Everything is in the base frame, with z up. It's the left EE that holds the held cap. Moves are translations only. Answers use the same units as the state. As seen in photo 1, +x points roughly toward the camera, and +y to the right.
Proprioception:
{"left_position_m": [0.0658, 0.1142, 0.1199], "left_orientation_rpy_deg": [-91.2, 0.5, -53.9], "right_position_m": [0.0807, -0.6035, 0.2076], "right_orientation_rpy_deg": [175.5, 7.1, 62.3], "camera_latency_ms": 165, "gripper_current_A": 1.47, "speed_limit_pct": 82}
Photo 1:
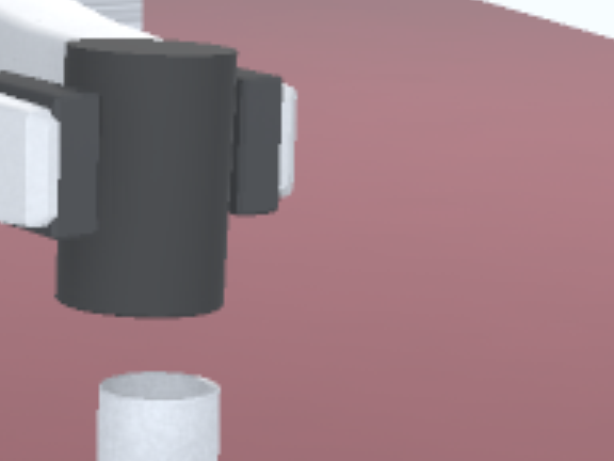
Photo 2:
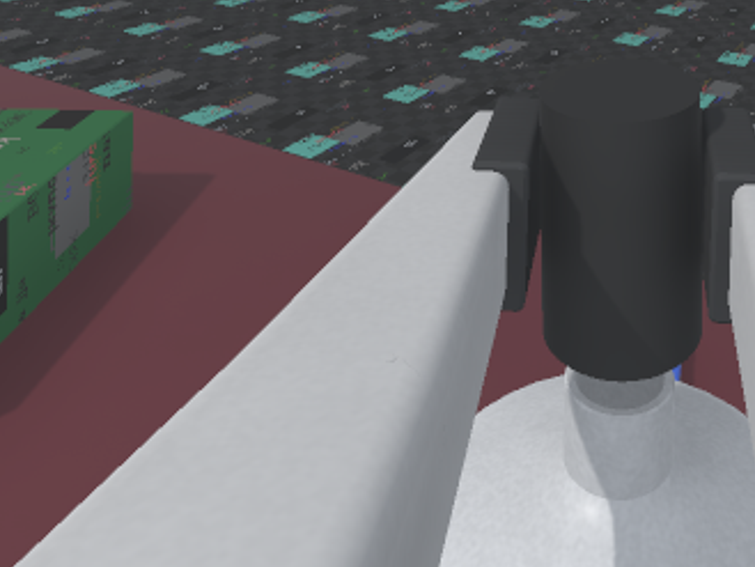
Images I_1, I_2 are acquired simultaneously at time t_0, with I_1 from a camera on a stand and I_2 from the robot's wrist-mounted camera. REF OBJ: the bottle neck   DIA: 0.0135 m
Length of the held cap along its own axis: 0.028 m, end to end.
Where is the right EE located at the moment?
[0.0807, -0.6035, 0.2076]

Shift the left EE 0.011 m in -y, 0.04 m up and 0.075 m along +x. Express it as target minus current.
[0.0750, -0.0110, 0.0400]
